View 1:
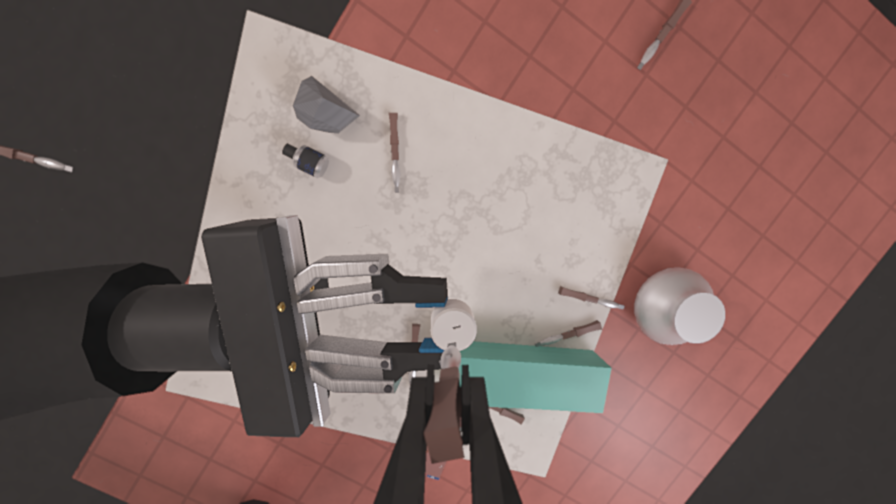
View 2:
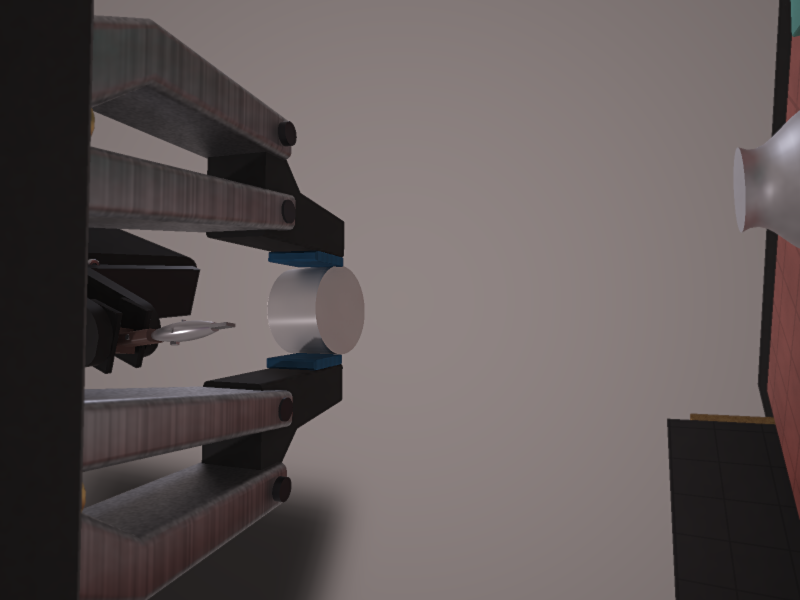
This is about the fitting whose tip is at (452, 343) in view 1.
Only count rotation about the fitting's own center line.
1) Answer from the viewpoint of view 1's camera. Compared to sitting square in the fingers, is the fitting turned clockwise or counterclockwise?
Counterclockwise
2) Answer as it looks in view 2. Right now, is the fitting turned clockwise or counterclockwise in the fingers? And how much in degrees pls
Clockwise, 13 degrees
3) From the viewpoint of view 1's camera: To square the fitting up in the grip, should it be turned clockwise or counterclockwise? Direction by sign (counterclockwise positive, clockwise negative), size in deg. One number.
-13
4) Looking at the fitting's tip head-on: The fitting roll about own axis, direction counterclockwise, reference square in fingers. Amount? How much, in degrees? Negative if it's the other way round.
-13
